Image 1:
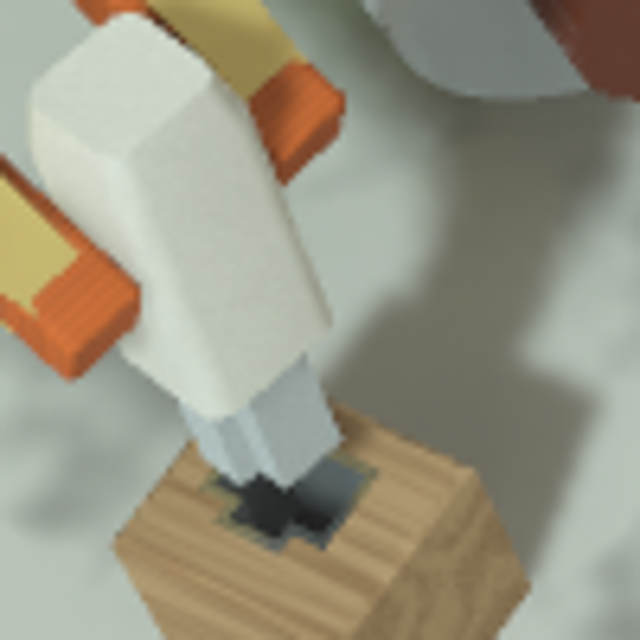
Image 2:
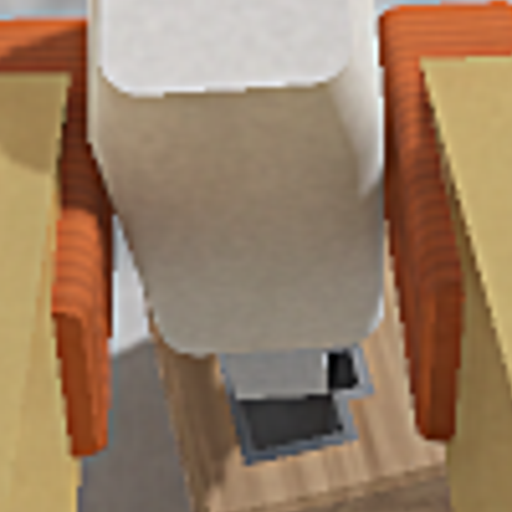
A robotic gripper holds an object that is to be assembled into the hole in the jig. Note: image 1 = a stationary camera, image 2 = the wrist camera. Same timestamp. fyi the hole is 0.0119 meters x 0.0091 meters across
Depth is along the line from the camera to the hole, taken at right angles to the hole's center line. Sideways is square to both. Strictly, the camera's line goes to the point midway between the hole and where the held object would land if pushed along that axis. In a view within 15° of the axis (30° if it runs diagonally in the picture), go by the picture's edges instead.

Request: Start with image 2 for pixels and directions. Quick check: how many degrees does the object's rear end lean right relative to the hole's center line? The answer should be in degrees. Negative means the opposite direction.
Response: -3
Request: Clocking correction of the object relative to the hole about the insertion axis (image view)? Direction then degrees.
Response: CCW 11 deg
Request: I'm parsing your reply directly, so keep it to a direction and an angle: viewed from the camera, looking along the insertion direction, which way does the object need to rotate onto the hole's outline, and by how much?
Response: counterclockwise 11°
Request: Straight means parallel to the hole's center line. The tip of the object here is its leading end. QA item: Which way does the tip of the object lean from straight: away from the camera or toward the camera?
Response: The tip leans 2° away from the camera.
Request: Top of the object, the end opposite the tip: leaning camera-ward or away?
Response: Camera-ward
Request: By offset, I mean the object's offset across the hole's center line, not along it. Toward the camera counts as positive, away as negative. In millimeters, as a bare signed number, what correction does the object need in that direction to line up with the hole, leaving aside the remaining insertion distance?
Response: 0.7
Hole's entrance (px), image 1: (290, 480)
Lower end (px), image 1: (270, 432)
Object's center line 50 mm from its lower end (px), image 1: (123, 92)
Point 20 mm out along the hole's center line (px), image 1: (229, 365)
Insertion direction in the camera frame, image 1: [0.07, 0.55, 0.84]
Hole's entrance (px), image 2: (280, 371)
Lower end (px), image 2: (278, 322)
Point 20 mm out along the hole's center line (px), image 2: (283, 276)
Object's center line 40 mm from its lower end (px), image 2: (239, 83)
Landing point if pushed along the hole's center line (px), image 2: (277, 362)
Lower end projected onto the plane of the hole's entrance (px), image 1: (297, 483)
